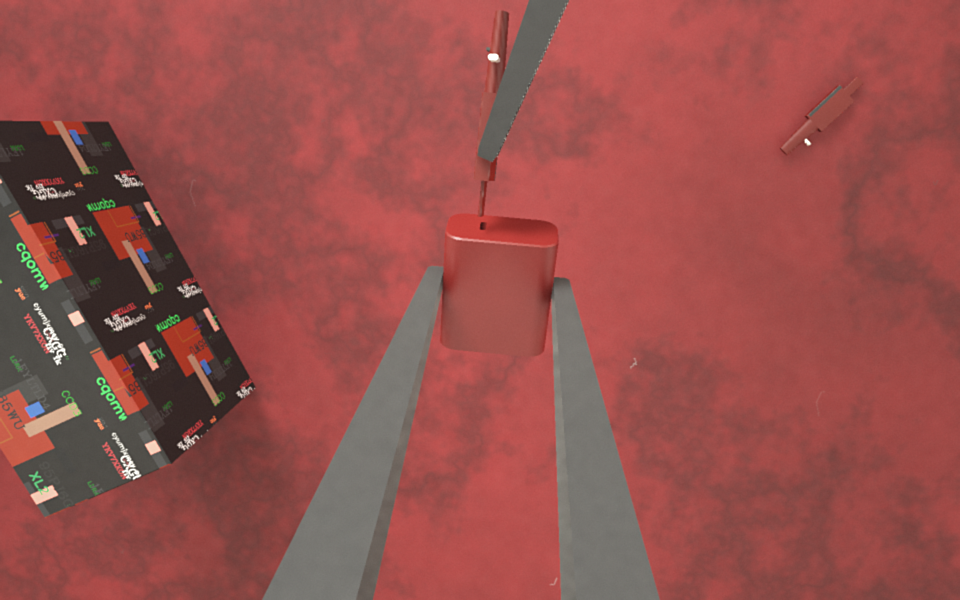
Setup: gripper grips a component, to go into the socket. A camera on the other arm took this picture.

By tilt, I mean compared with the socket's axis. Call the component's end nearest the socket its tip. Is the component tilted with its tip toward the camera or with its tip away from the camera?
It's tilted 18° with its tip toward the camera.
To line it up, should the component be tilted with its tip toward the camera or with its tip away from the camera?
Tilt it 18° with its tip away from the camera.
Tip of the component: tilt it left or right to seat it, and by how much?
Right by 2°
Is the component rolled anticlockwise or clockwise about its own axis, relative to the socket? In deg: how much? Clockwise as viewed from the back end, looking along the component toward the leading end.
Clockwise, 7 deg
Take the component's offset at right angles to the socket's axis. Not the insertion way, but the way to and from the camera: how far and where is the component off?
3.3 mm too close to the camera
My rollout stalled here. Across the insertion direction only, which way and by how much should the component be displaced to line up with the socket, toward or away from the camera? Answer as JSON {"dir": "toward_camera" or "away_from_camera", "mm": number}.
{"dir": "away_from_camera", "mm": 3.3}
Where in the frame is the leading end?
[480, 216]
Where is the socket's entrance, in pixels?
[483, 225]
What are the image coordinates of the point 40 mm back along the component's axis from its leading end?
[499, 36]
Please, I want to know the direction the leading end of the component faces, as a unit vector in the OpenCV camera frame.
[-0.11, 0.98, 0.18]
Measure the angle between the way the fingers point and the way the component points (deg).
16 deg
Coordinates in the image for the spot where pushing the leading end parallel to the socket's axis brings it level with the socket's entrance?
[479, 231]
